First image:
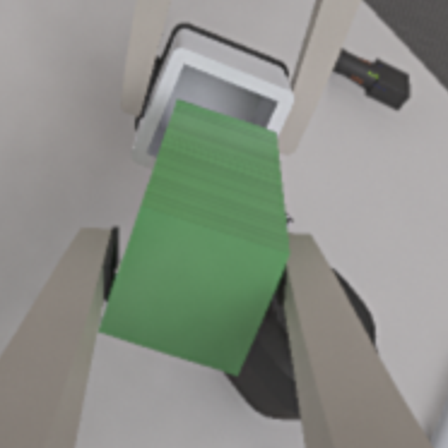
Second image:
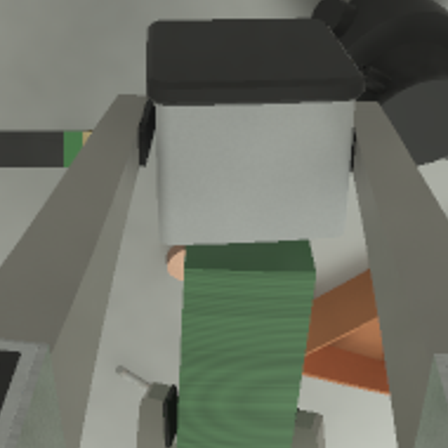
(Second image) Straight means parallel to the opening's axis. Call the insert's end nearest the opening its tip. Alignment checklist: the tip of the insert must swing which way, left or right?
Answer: left

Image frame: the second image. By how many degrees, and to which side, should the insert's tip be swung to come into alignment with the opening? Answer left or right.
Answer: 3 degrees, left

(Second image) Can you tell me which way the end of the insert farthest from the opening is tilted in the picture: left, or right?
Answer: Left

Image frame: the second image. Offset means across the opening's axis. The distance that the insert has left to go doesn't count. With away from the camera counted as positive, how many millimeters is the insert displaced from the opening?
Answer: 5.5 mm

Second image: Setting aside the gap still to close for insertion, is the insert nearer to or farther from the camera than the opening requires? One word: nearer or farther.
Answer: farther

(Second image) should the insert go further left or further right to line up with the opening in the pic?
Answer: further left
